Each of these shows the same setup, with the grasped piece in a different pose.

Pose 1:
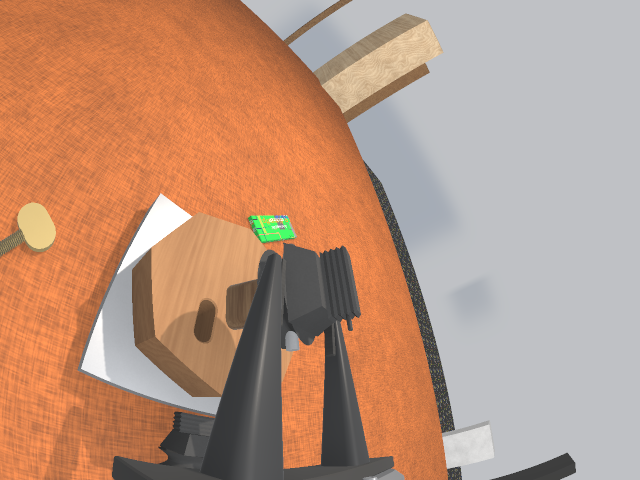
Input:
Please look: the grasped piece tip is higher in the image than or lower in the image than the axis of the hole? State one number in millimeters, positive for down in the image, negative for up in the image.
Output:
-0.6
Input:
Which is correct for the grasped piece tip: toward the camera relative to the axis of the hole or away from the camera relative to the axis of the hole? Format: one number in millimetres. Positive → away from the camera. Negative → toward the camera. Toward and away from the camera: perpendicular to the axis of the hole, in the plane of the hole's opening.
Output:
7.0
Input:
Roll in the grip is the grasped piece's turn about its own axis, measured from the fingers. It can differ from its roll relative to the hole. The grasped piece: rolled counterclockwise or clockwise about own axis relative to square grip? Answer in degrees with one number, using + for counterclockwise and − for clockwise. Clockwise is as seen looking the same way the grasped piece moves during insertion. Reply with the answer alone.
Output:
12
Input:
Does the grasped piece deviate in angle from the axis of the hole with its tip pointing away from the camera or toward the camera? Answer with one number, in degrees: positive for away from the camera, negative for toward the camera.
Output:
-14
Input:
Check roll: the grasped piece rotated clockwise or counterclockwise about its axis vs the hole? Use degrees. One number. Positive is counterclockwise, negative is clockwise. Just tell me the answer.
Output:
12
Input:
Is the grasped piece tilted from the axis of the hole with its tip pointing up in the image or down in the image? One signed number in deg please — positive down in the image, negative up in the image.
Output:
-11
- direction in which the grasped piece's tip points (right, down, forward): [-0.93, 0.27, 0.25]

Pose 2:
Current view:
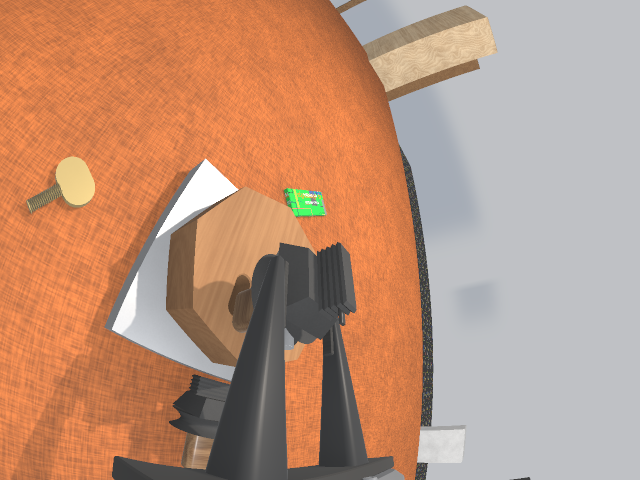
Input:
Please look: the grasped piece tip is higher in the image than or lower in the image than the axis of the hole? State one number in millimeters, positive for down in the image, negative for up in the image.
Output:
8.8
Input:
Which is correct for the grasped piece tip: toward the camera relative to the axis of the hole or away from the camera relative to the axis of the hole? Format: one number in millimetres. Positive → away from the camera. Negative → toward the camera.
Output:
-4.3
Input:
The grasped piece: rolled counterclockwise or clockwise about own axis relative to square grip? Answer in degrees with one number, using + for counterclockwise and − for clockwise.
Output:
0
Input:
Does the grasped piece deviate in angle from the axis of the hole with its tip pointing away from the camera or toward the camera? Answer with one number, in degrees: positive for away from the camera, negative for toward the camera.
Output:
-7
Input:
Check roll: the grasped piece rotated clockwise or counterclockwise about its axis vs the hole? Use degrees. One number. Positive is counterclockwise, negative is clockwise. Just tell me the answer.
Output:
0
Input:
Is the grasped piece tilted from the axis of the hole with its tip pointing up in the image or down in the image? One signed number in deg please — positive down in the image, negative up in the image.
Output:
10
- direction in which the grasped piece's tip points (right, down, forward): [-0.83, 0.38, 0.40]
